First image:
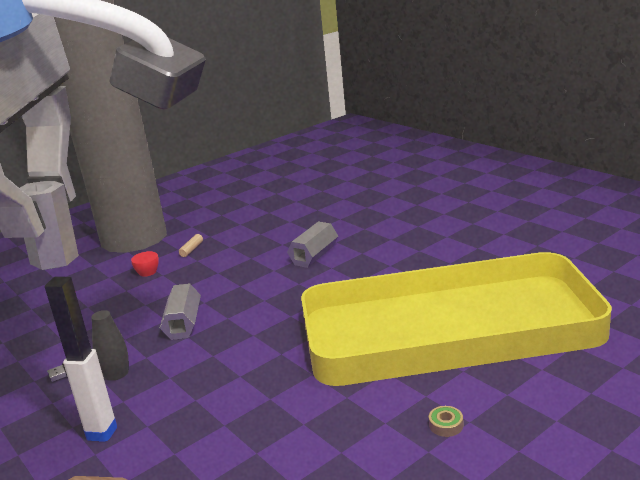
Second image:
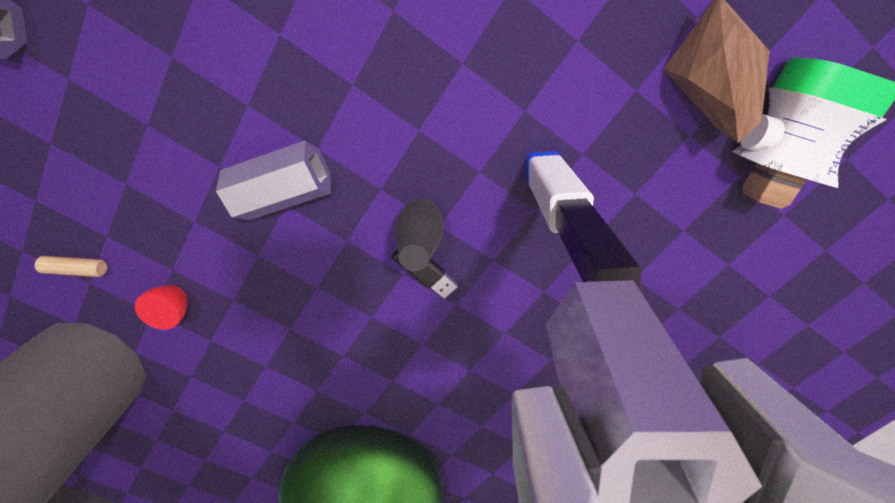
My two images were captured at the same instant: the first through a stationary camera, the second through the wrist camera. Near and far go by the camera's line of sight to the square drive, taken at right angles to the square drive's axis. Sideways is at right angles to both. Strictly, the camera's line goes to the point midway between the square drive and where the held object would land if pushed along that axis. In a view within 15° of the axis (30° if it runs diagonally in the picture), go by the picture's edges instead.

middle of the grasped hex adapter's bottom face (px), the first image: (54, 260)
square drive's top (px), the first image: (57, 281)
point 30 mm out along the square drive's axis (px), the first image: (45, 239)
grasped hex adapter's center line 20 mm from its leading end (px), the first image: (48, 231)
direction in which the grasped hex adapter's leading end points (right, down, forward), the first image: [0.06, 0.92, 0.39]
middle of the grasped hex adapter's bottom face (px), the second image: (600, 321)
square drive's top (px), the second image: (617, 287)
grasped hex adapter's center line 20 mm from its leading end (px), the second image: (621, 371)
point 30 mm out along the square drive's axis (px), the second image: (660, 356)
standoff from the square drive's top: 11.0 mm
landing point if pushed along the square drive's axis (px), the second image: (589, 299)
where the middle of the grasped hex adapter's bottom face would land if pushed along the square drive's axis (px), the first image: (59, 275)

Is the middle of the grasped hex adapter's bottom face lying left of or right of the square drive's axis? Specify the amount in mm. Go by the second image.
8.7 mm left

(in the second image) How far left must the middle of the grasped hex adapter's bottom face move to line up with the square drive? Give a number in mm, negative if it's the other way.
-8.7

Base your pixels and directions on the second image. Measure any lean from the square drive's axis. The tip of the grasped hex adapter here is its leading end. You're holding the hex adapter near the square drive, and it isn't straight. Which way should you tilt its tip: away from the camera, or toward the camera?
toward

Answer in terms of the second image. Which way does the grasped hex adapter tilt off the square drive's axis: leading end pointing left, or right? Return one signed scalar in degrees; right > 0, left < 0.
2

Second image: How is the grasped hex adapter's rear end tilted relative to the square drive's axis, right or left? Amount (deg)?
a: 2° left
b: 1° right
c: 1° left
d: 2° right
a

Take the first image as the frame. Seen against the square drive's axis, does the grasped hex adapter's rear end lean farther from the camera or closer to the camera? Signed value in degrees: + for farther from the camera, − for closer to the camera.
1
